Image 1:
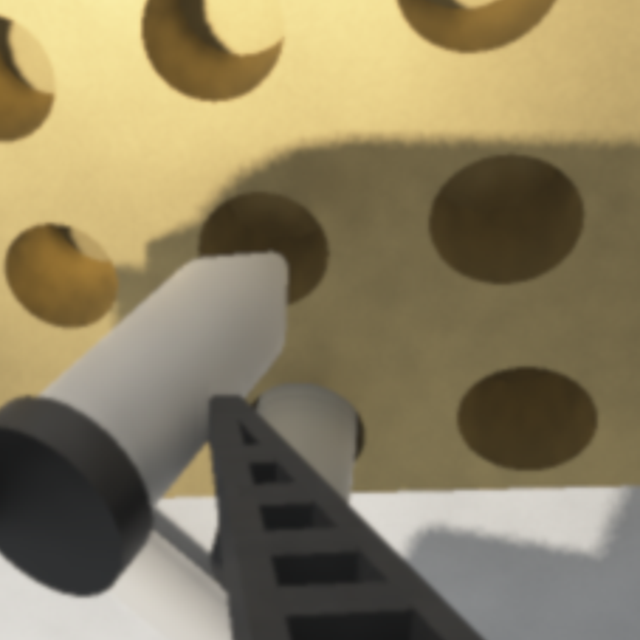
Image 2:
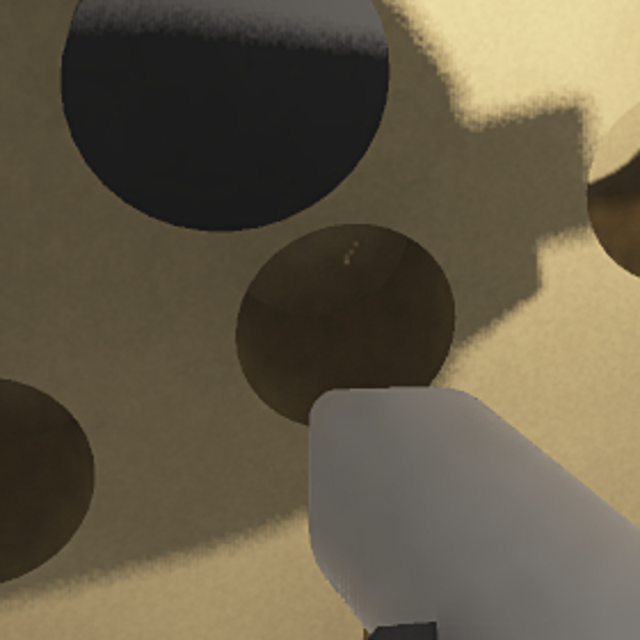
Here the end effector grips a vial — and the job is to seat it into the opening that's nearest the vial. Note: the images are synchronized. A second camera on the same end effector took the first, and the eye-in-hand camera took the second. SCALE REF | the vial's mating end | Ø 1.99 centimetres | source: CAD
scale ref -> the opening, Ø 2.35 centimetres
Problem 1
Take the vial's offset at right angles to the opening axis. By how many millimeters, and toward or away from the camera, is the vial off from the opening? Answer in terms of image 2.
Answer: 2.9 mm away from the camera.
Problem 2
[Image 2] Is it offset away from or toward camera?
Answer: Away
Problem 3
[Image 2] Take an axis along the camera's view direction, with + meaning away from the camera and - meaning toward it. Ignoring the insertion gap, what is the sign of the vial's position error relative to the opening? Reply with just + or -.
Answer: +
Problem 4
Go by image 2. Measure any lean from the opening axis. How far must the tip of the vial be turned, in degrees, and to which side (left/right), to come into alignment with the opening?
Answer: 17 degrees, right
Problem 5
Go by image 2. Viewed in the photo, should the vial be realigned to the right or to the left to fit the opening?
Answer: Right
